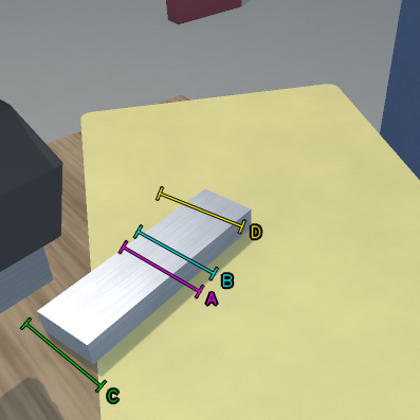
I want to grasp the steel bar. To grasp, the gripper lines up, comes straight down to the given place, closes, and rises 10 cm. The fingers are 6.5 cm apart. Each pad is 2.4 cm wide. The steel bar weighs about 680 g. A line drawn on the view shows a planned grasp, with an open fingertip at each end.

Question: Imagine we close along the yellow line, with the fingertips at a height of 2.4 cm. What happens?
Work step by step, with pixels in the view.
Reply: Open fingertips: (159, 193) and (242, 226)
Way in: clear.
Between the pads: nothing. They close 0.8 cm short of it.
Answer: The fingers miss it, and close on air.
